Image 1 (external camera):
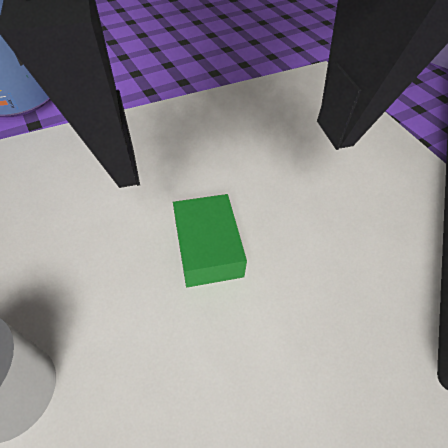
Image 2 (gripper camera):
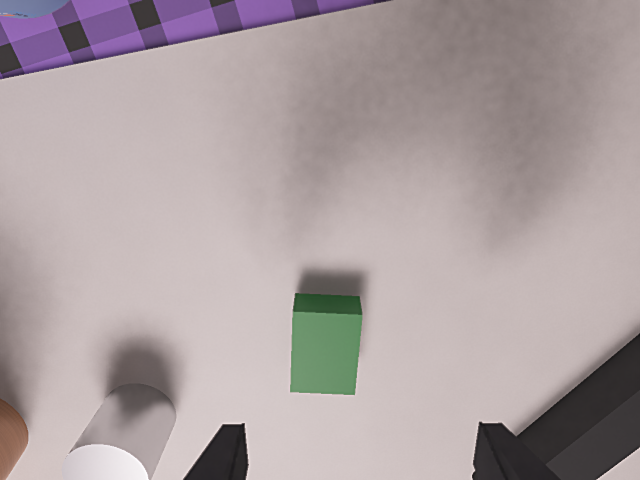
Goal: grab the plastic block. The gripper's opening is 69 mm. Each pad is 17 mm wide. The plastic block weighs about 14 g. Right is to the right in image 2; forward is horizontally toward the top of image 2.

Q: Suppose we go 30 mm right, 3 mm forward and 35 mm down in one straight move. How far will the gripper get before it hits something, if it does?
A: All the way
